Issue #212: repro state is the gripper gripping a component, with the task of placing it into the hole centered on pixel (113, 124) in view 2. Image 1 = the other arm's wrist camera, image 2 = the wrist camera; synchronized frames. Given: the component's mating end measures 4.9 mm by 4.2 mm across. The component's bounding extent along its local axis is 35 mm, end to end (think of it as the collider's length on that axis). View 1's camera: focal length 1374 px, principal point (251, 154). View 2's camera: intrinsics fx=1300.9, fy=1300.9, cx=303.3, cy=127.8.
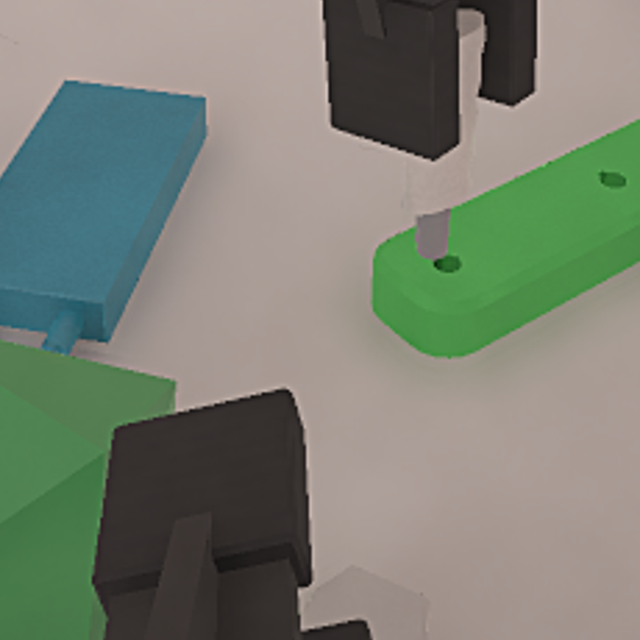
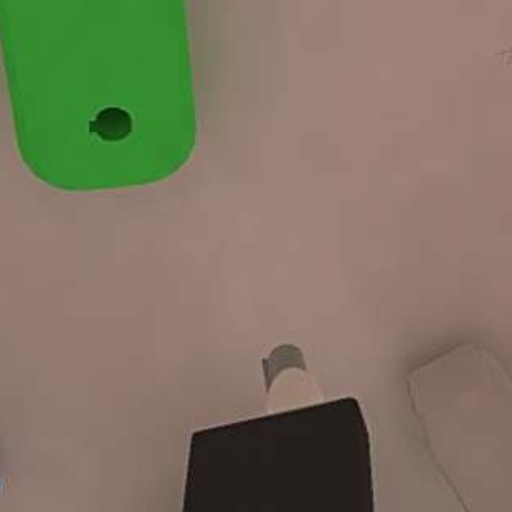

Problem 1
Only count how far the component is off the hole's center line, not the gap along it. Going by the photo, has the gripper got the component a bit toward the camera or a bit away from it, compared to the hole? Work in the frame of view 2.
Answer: A bit away from the camera, 20.9 mm.
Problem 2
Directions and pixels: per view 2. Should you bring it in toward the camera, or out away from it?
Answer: In toward the camera
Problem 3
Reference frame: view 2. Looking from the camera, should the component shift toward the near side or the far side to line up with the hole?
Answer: Near side
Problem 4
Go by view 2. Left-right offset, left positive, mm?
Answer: -16.9 mm
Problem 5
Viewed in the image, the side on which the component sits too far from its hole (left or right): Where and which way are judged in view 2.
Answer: Right
